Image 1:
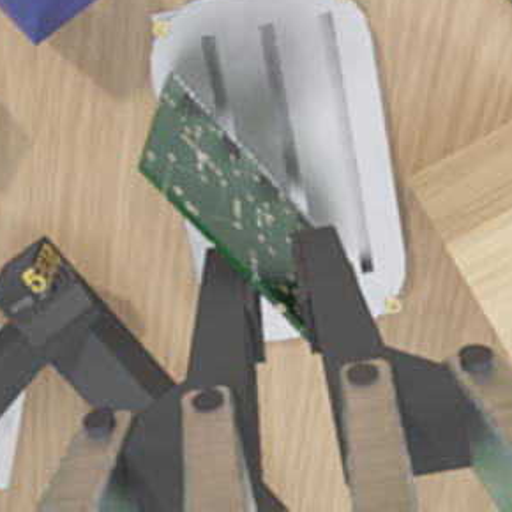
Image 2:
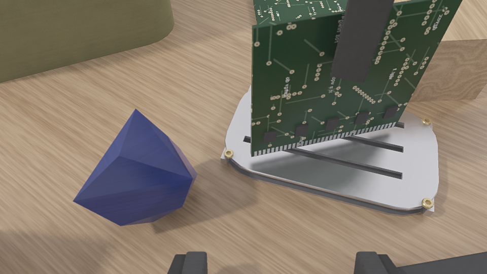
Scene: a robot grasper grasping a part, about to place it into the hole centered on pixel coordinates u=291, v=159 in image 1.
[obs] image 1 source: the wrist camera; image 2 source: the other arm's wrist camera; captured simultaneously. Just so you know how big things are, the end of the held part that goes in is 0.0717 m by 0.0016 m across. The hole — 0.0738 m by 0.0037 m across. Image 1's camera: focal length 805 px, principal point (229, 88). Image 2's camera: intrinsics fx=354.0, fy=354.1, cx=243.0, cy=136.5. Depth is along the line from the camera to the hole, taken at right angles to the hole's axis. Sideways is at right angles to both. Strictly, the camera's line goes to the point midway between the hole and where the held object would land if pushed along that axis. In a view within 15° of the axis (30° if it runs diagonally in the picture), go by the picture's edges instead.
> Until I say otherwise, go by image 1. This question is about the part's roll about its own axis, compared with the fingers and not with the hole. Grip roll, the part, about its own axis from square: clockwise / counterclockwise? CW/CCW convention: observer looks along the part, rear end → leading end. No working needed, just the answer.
counterclockwise

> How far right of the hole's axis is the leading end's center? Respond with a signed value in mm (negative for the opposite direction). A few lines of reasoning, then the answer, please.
Leading end at (262, 171), hole at (291, 159)
Gap along the axis ≈ 3.5 mm
Pushed straight in, it lands at (262, 166)
Its miss has a component of 29.5 px left
Scale that way ≈ 3.78 px/mm
Offset = 29.5 / 3.78 = 7.8 mm
Answer: -7.8

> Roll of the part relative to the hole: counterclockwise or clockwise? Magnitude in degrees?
counterclockwise, 31°
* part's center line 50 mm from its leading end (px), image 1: (272, 258)
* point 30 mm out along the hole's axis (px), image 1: (300, 203)
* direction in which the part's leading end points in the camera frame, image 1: [0.00, -0.25, 0.97]
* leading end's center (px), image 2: (324, 140)
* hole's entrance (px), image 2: (325, 132)
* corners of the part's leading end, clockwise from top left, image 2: (253, 153), (391, 124), (392, 127), (254, 156)
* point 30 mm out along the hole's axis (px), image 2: (337, 88)
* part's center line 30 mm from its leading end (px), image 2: (337, 95)
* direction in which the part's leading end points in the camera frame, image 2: [0.01, 0.61, 0.80]
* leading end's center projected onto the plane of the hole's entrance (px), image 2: (323, 144)
